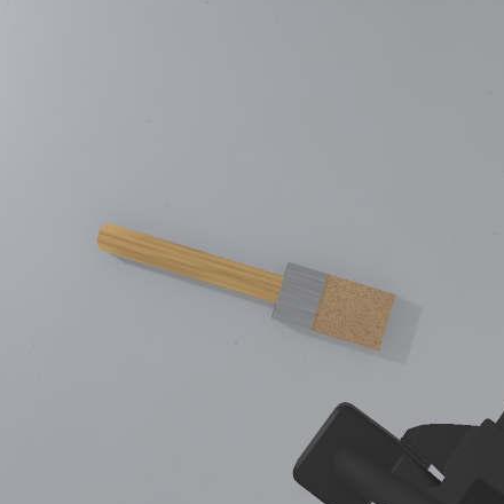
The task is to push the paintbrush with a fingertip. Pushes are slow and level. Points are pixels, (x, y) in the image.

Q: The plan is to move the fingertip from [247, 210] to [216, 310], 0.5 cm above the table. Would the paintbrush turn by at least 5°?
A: Yes.
